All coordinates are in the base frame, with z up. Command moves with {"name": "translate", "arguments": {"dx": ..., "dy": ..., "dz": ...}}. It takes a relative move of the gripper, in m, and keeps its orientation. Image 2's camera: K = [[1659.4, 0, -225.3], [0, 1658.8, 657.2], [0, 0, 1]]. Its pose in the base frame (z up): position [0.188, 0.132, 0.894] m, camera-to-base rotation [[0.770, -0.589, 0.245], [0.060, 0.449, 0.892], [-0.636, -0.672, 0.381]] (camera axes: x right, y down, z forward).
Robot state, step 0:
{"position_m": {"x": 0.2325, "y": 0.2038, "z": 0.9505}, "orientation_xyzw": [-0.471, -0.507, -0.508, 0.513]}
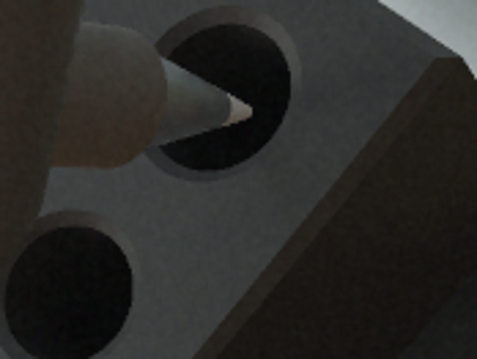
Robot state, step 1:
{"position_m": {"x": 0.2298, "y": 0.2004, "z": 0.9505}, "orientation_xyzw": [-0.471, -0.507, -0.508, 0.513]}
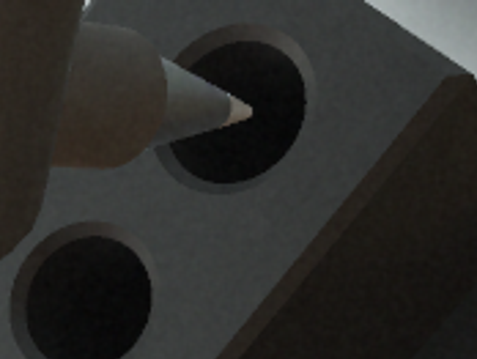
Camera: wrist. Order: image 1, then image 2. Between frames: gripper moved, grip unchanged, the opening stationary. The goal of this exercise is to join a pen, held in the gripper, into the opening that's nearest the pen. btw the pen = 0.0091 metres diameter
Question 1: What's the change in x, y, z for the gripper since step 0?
{"x": -0.0027, "y": -0.0034, "z": 0.0000}

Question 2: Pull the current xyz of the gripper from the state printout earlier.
{"x": 0.2298, "y": 0.2004, "z": 0.9505}

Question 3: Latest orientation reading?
[-0.471, -0.507, -0.508, 0.513]

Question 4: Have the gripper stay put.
{"name": "translate", "arguments": {"dx": 0.0000, "dy": 0.0000, "dz": 0.0000}}
